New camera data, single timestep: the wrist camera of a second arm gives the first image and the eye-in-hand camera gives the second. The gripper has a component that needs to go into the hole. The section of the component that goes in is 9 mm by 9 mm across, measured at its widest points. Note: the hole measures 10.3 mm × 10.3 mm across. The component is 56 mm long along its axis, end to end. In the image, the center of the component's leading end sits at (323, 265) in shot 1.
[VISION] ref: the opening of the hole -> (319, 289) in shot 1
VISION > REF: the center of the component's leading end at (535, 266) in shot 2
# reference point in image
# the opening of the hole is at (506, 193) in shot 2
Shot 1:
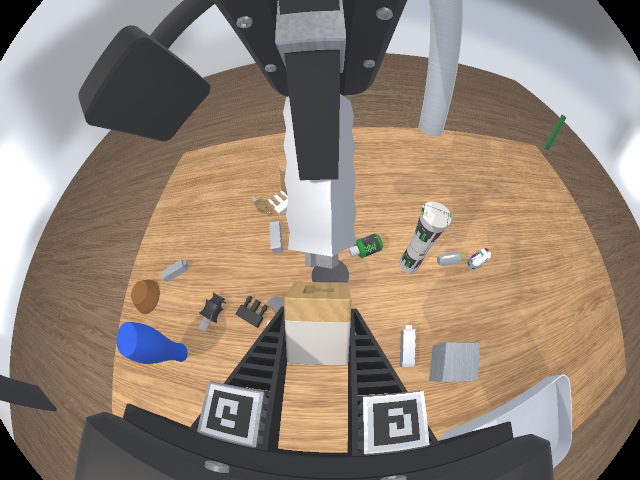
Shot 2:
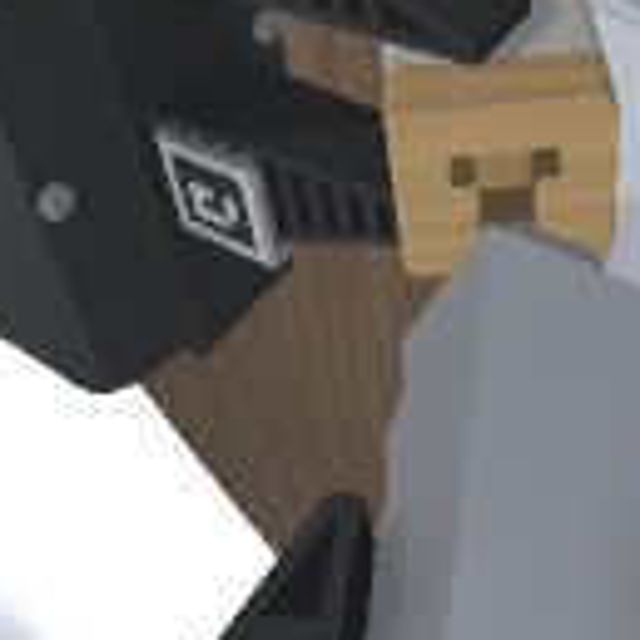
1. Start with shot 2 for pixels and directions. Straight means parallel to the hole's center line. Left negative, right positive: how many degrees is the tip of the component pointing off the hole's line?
9°
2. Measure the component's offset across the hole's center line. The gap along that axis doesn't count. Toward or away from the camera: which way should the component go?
Toward the camera
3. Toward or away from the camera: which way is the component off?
Away from the camera
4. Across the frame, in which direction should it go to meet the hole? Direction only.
left
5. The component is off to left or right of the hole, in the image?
Right
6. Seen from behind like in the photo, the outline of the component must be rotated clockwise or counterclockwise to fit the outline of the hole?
counterclockwise
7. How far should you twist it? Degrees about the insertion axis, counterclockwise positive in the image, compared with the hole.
+30
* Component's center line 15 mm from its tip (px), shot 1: (322, 221)
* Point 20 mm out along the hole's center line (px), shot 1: (319, 230)
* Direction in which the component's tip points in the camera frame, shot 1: [0.03, 0.97, 0.23]
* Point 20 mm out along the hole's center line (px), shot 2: (533, 359)
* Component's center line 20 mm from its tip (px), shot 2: (524, 449)
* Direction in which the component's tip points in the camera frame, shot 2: [0.05, -0.65, 0.75]
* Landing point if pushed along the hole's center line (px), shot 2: (524, 203)
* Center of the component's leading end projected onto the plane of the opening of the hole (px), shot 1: (323, 288)
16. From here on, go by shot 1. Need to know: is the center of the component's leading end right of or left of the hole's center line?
Right
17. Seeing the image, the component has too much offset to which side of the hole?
The right
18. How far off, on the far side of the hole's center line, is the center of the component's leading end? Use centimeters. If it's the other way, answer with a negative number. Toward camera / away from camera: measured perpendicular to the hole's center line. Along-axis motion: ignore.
0.16
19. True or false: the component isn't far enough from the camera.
False
